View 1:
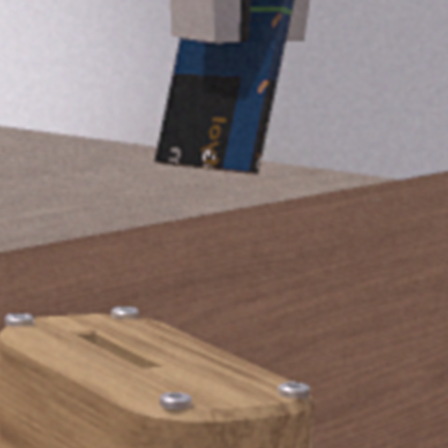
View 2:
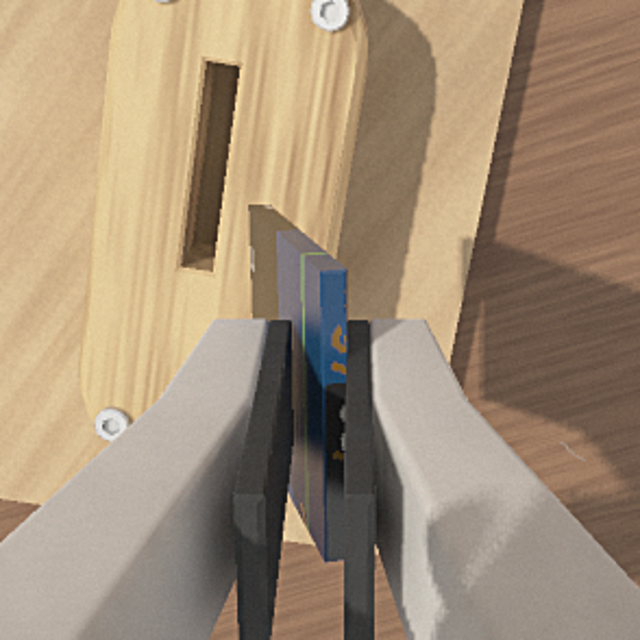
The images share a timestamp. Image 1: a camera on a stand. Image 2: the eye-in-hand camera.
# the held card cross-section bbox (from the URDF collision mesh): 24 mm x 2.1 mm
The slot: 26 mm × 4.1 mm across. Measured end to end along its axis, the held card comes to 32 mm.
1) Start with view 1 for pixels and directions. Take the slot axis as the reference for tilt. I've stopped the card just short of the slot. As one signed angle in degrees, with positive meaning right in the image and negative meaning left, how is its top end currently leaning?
9°
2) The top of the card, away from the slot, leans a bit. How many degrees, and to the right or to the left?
9° to the right
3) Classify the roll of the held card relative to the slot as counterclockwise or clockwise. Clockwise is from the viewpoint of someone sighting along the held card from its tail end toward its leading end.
counterclockwise
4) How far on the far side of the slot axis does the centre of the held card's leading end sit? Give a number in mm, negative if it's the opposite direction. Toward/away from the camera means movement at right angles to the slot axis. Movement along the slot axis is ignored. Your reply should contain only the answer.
-2.4
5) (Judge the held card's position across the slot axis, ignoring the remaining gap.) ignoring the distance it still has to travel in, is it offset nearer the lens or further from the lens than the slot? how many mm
nearer the lens, 2.4 mm
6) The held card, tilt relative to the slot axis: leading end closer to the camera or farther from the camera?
closer
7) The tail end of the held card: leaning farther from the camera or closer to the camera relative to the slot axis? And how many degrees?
farther, 12 degrees
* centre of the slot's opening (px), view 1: (118, 348)
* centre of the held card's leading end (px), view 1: (204, 168)
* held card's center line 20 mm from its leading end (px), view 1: (230, 44)
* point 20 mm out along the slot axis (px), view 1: (123, 226)
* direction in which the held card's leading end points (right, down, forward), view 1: [-0.20, 0.98, 0.00]
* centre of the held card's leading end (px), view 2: (262, 320)
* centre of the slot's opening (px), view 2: (209, 170)
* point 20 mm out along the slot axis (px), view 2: (188, 207)
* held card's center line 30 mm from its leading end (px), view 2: (330, 413)
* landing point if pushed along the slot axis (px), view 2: (279, 244)
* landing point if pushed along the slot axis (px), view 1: (195, 355)
